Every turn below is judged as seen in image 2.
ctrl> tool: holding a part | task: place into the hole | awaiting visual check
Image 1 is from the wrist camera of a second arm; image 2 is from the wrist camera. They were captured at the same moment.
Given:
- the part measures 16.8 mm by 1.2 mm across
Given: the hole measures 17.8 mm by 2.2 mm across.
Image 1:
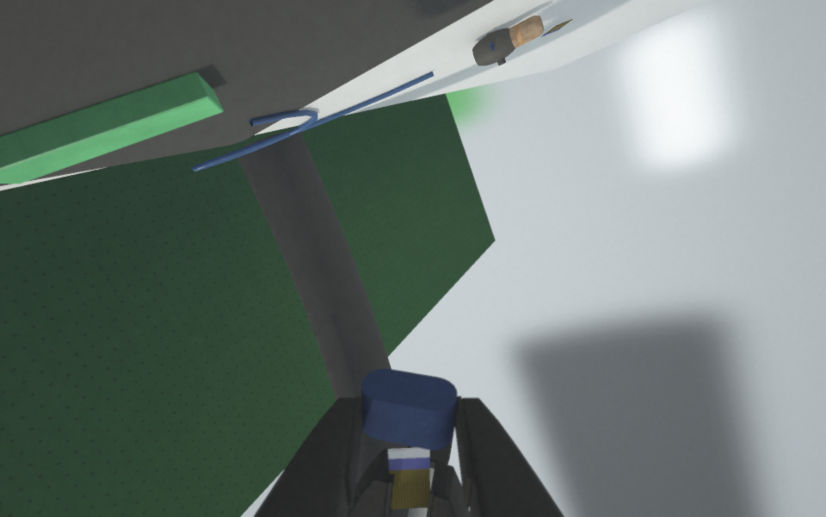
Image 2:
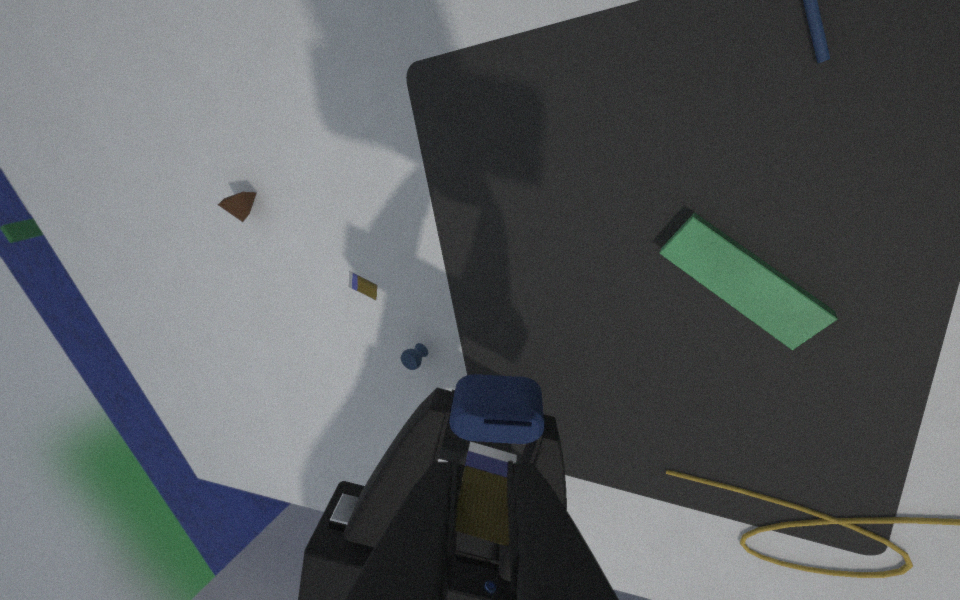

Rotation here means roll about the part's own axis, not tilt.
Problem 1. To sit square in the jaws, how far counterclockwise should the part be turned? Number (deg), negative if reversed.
+14
